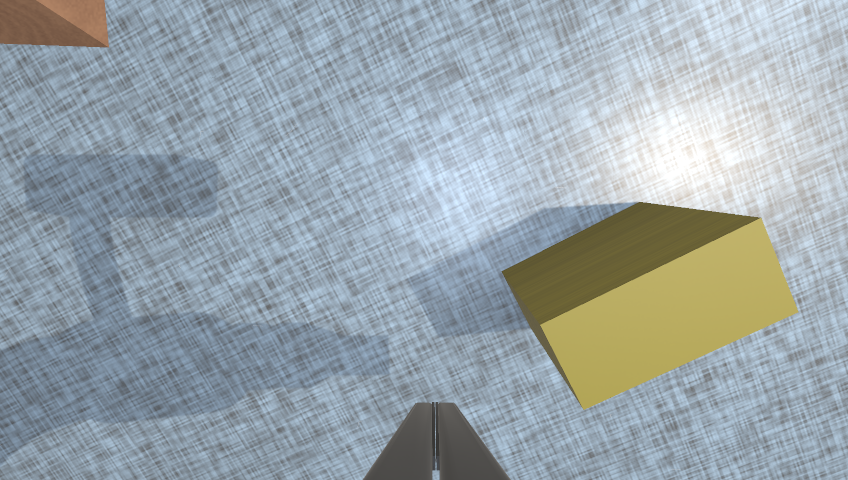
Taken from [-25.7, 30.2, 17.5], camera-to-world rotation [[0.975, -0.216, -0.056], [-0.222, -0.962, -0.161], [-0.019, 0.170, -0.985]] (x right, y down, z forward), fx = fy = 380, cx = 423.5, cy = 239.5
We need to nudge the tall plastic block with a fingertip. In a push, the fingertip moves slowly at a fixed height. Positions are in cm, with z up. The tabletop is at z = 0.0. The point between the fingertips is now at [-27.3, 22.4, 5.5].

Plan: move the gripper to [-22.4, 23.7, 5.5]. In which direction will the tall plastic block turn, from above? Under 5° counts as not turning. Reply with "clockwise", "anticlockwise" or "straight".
straight
